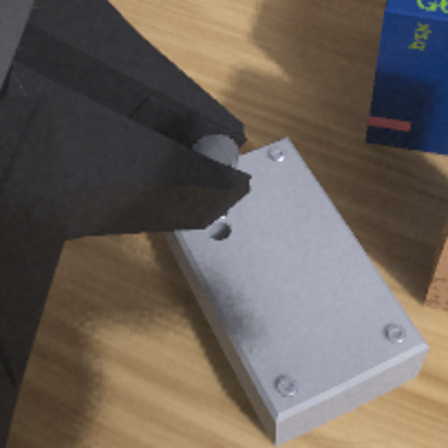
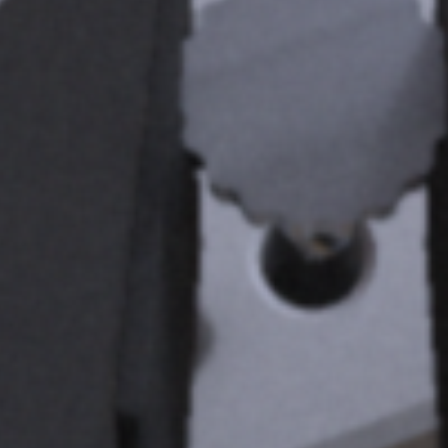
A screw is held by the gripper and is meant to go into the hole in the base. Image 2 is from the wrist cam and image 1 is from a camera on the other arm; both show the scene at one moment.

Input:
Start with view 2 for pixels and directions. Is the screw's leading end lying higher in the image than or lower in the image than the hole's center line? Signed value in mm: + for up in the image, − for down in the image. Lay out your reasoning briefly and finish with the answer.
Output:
Tip at (314, 214), hole at (312, 255)
Gap along the axis ≈ 7.2 mm
Pushed straight in, it lands at (314, 244)
Its miss has a component of 10.6 px up in the image
Scale that way ≈ 20.9 px/mm
Offset = 10.6 / 20.9 = 0.5 mm
Answer: 0.5
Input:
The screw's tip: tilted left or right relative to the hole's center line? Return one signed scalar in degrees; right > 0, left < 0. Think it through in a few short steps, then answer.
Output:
Tip at (314, 214)
20 mm back along its center line: (314, 98)
If it were straight, that would be at (314, 99)
The difference has a component of 0.2 px right
At about 28.7 px/mm, that's 0.2 / 28.7 = 0.0 mm
Its top leans asin(0.0 / 20) = 0° that way
Answer: 0
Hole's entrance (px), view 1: (219, 229)
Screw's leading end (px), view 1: (219, 212)
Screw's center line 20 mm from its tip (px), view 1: (215, 156)
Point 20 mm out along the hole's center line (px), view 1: (214, 177)
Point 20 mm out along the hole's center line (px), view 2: (311, 159)
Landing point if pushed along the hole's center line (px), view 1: (221, 229)
